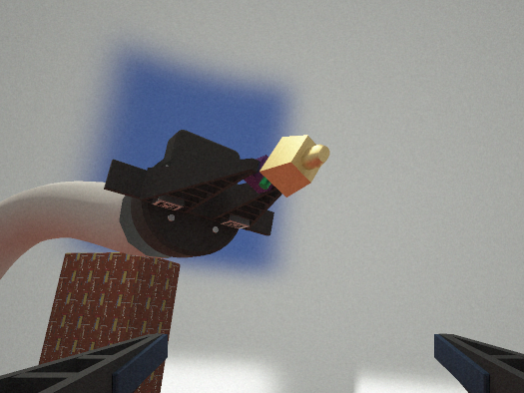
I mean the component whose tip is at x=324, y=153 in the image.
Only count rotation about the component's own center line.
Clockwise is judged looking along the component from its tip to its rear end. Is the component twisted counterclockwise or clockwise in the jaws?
clockwise
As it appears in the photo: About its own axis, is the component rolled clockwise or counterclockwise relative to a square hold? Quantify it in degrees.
22.5 degrees clockwise
